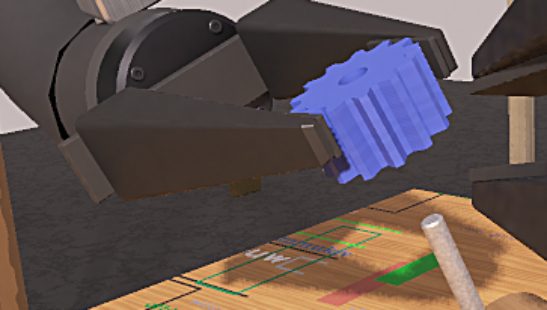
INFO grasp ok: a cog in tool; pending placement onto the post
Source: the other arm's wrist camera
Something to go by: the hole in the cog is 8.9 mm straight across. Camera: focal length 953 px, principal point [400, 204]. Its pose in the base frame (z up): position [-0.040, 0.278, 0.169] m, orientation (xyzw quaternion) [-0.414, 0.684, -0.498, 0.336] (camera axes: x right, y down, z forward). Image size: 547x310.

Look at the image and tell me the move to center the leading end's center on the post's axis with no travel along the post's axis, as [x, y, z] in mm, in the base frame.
[-3.3, -0.5, 0.2]
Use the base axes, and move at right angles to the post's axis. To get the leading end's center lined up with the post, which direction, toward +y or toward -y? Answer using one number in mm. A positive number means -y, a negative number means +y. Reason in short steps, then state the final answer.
Move to the right ≈ 1.5 mm, along [-0.31, -0.88, 0.37]
Move further from the camera ≈ -3.0 mm, along [0.95, -0.29, 0.12]
y: 1.5 × -0.88 + -3.0 × -0.29 = -0.5 mm
So: +0.5
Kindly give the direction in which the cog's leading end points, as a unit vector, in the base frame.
[-0.01, -0.44, -0.90]
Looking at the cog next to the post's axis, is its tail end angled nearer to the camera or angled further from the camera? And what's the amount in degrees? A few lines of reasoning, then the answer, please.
If it were straight, the cog would be seen about 69° from end-on
It's seen about 69° from end-on
Its tail end leans 69 - 69 = 0°
So: 0°
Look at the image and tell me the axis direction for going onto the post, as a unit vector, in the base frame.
[0.00, -0.39, -0.92]
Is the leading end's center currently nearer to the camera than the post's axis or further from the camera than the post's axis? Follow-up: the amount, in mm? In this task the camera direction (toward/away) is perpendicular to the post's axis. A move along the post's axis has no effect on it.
3.0 mm further
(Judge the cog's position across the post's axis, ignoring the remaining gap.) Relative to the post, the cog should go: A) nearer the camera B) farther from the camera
A
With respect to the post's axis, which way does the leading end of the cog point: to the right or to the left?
Right
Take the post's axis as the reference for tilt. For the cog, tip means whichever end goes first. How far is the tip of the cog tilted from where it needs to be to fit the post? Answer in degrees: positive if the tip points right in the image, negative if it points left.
+3°
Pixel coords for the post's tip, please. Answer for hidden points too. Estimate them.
[430, 219]
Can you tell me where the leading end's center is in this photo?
[388, 141]
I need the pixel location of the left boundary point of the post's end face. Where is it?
[422, 223]
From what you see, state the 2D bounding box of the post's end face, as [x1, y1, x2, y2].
[421, 213, 439, 225]
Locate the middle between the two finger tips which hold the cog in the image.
[387, 95]
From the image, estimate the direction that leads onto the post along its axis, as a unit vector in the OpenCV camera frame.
[0.40, 0.82, 0.41]
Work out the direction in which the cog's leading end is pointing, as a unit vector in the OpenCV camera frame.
[0.44, 0.79, 0.42]
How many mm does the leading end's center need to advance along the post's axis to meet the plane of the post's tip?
25.9 mm
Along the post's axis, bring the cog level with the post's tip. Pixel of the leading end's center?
[424, 217]
